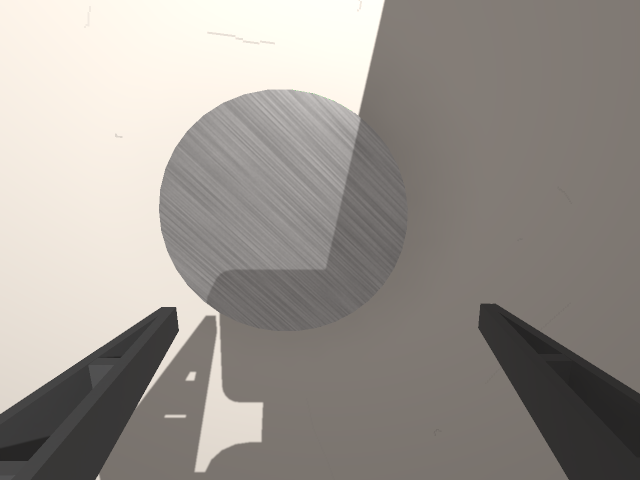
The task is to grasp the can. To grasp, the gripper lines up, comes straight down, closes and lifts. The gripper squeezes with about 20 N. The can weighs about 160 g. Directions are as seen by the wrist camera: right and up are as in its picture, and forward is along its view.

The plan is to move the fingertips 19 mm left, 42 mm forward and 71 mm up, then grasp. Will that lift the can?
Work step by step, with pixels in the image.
Open fingertips: (160, 100) and (384, 96)
Their height above the table: 16 mm
Way in: clear.
The fingers overlap it by 19 mm from their tips.
They meet a corner or a slope.
That's too steep for friction to hold.
Answer: No

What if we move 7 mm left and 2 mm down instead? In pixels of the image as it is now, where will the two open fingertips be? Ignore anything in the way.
(150, 326) and (451, 323)

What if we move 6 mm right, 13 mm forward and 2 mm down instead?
(210, 318) and (483, 315)

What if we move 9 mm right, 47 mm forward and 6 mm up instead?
(240, 279) and (458, 277)

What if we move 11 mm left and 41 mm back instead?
(44, 358) and (498, 354)
